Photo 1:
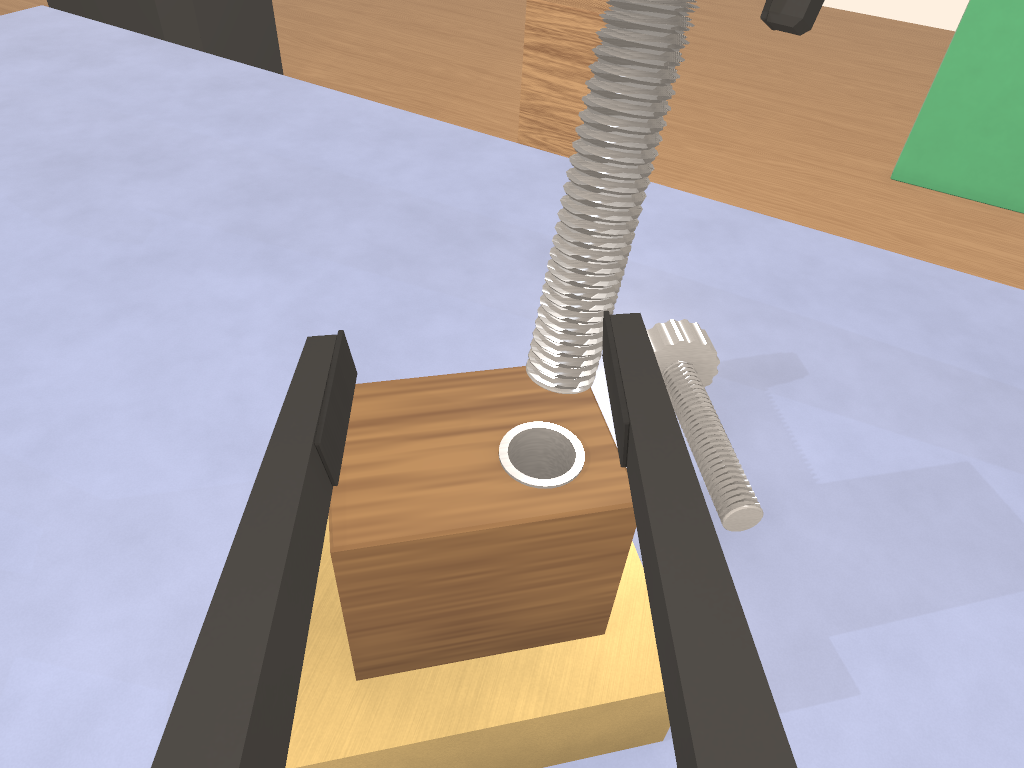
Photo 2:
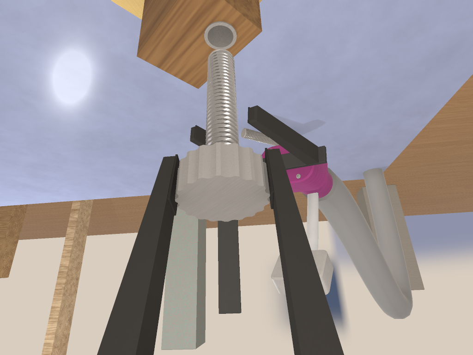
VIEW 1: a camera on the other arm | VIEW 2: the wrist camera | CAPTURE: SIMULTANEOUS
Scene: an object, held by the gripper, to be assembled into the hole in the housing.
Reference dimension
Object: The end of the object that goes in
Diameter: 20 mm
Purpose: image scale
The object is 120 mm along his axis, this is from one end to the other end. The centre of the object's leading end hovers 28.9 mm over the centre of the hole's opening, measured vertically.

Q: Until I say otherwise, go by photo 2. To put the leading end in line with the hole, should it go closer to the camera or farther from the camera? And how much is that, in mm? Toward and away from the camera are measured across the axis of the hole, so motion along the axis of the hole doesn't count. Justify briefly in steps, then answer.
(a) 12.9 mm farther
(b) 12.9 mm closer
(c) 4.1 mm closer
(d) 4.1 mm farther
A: Photo 2: leading end at (221, 60), hole at (220, 36)
Photo 1: leading end at (559, 375), hole at (541, 452)
Let g be the gap along the axis, d the offset away from photo 2's camera, and s the offset to the right in photo 2
s ≈ 0.1 mm
In photo 2 it looks 15.6 mm out along the axis: 0.65 g + 0.76 d = 15.6
In photo 1 it looks 21.9 mm out along the axis: 0.67 g - 0.64 d - 0.37 s = 21.9
Solving: g = 28.8 mm, d = -4.1 mm
=> d
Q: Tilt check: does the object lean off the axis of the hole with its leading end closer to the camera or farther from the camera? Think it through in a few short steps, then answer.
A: Leading end at (221, 60)
50 mm back along its center line: (221, 106)
If it were straight, that would be at (222, 116)
The difference has a component of 8.5 px closer to the camera
At about 0.92 px/mm, that's 8.5 / 0.92 = 9.2 mm
Its back end leans asin(9.2 / 50) = 11° that way, so its leading end points farther from the camera
=> farther
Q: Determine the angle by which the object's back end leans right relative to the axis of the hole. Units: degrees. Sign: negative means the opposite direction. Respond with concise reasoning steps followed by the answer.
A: Leading end at (221, 60)
50 mm back along its center line: (221, 106)
If it were straight, that would be at (222, 116)
The difference has a component of 0.2 px left
At about 1.51 px/mm, that's 0.2 / 1.51 = 0.1 mm
Its back end leans asin(0.1 / 50) = 0° that way
=> 0
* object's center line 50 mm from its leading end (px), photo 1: (601, 203)
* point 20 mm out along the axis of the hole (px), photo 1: (547, 405)
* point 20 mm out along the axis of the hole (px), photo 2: (220, 55)
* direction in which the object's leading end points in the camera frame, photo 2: [-0.04, -0.83, 0.56]
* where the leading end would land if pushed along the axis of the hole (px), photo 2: (220, 32)
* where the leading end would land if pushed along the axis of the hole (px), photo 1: (549, 445)
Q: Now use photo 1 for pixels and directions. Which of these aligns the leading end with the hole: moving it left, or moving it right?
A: left
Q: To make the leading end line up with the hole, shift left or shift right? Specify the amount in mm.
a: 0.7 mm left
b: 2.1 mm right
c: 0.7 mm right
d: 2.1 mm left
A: d
